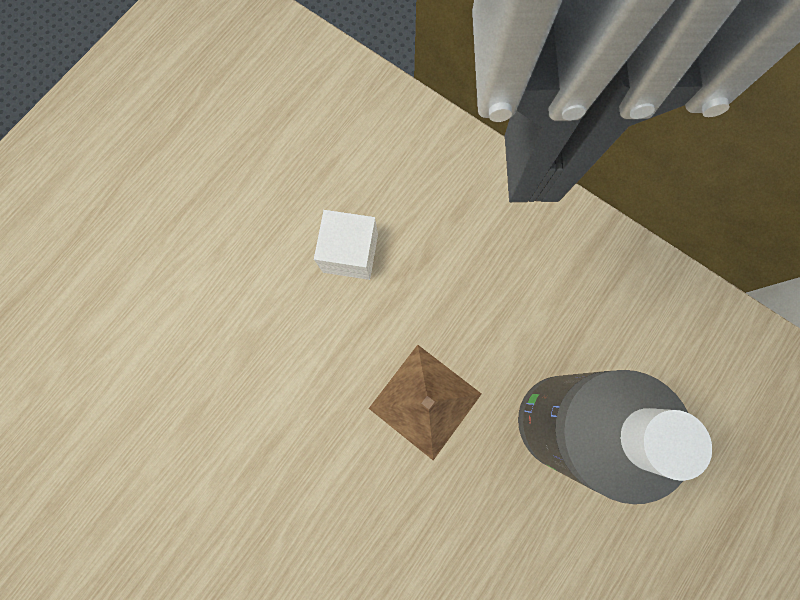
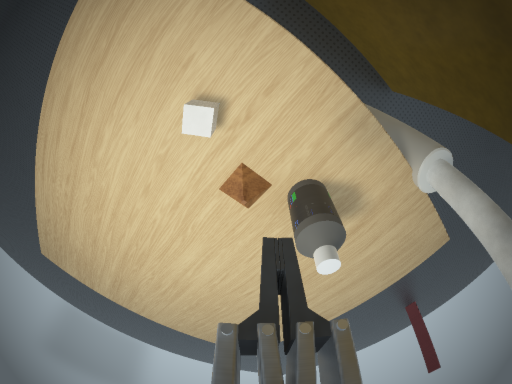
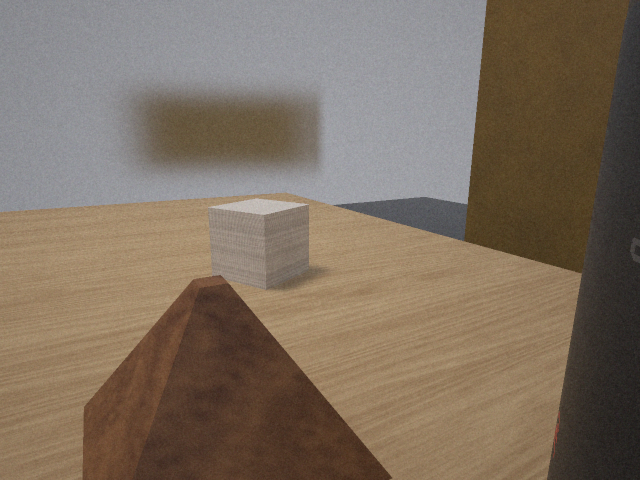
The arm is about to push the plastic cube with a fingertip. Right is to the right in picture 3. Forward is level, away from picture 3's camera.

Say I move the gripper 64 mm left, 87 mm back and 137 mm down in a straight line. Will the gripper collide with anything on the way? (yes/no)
no
